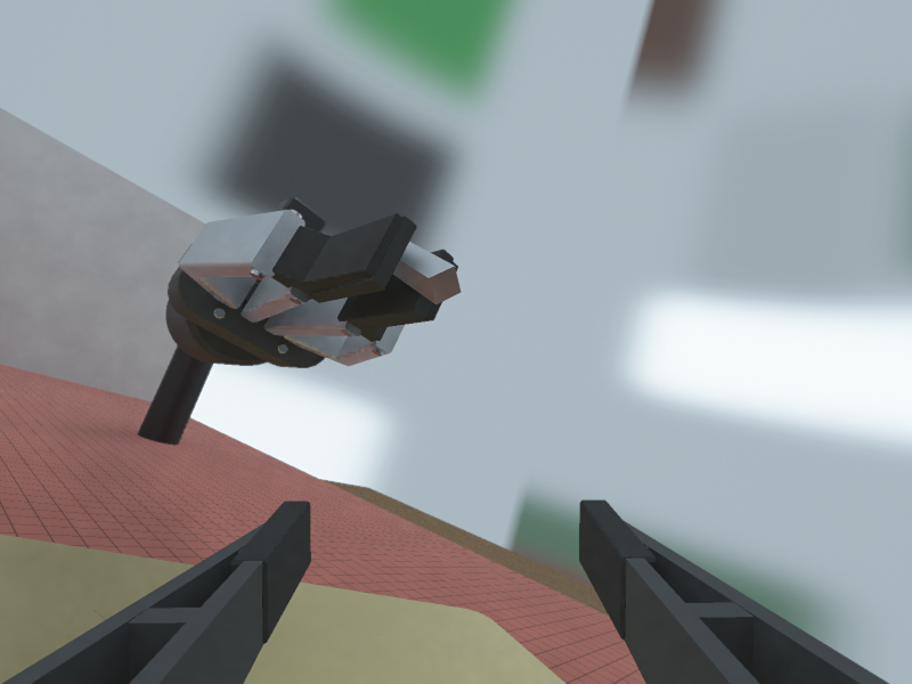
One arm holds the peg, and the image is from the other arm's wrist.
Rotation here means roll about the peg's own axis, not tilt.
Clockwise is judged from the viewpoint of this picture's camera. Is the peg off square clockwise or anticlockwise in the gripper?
Clockwise
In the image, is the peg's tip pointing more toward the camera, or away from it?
Toward
